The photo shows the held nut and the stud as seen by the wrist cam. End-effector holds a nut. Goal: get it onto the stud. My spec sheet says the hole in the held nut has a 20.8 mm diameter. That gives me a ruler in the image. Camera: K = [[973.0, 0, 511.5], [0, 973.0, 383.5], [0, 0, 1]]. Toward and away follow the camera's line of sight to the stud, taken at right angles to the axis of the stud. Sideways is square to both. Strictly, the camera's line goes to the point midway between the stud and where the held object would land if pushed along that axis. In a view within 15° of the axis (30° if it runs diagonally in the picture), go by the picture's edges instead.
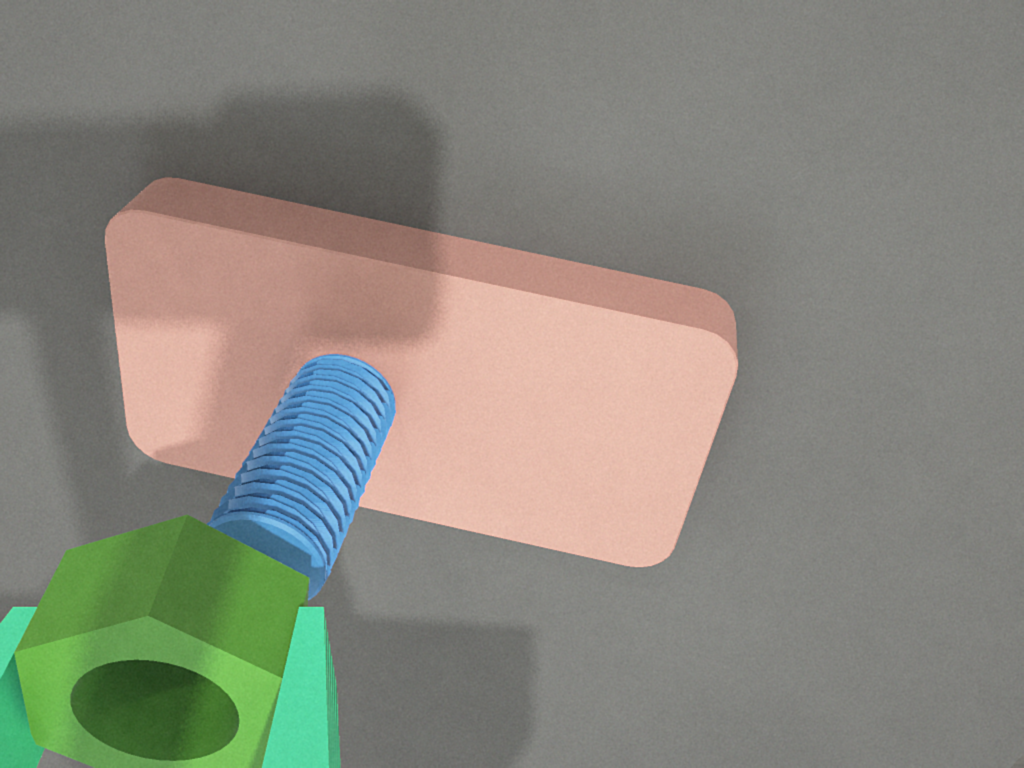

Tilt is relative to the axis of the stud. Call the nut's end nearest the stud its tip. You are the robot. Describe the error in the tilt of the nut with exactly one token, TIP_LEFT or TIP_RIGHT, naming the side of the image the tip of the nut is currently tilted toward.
TIP_LEFT

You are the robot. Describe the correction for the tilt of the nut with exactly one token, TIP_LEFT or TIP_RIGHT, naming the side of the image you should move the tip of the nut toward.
TIP_RIGHT
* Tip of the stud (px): (261, 564)
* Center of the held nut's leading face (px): (191, 608)
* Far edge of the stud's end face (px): (243, 597)
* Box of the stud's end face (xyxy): [203, 519, 320, 606]
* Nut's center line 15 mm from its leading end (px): (160, 699)
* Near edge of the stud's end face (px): (281, 528)
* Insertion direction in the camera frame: [0.16, -0.58, 0.80]
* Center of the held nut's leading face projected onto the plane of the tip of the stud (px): (222, 552)
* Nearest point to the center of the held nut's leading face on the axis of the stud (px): (233, 620)
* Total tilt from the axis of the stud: 9.0 degrees
